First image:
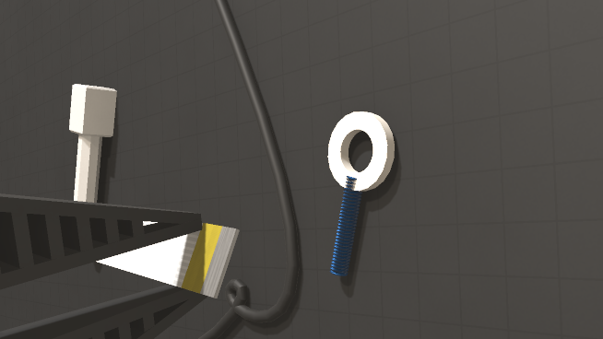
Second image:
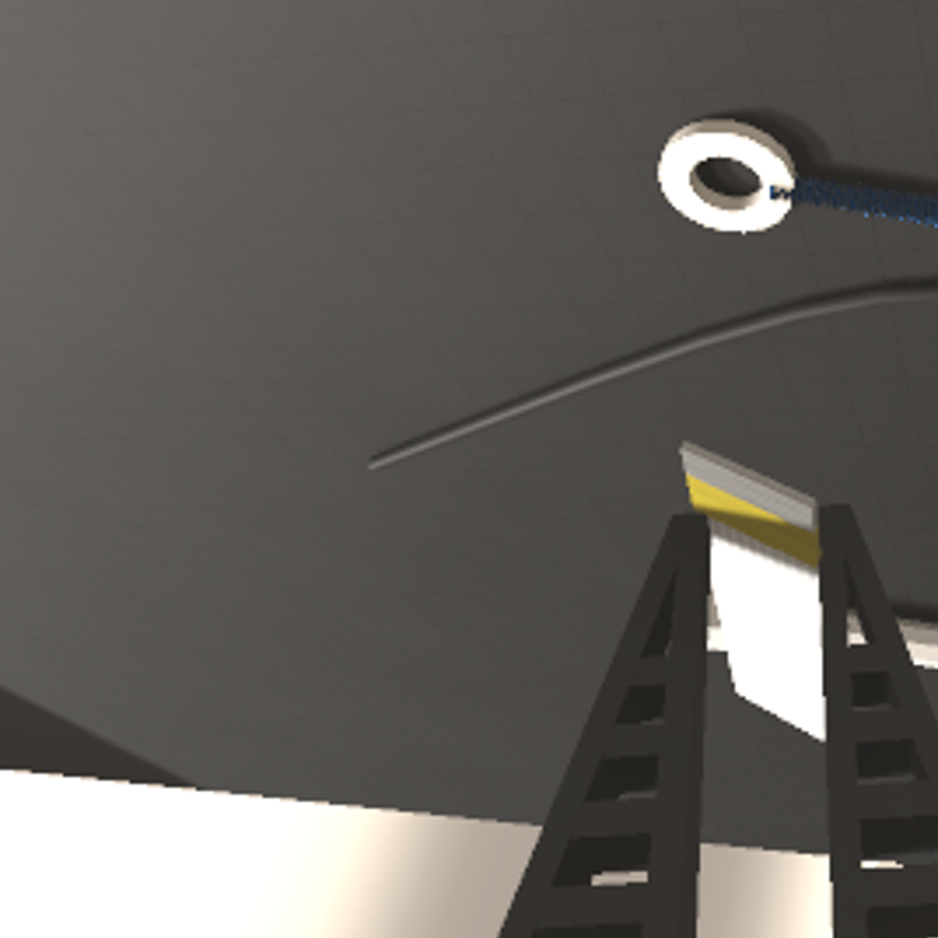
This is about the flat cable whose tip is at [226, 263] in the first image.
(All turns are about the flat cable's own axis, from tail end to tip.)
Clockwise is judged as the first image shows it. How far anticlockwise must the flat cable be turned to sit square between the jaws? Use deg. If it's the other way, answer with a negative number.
+30.5
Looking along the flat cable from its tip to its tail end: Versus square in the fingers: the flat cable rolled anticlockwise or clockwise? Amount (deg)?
30.5 degrees clockwise
